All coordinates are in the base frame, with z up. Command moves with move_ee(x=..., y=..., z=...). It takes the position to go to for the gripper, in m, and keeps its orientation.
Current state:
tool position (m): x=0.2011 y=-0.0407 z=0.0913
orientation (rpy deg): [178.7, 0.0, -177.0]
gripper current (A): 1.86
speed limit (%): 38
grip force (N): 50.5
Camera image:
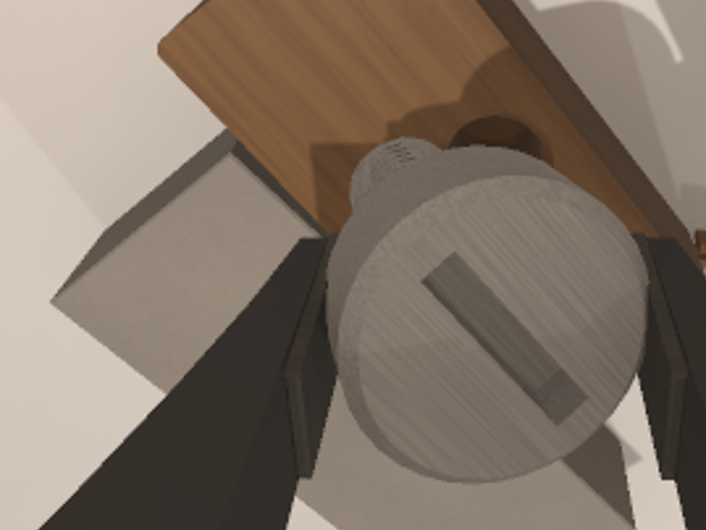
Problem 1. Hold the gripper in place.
move_ee(x=0.2011, y=-0.0407, z=0.0913)

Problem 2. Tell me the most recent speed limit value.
38%
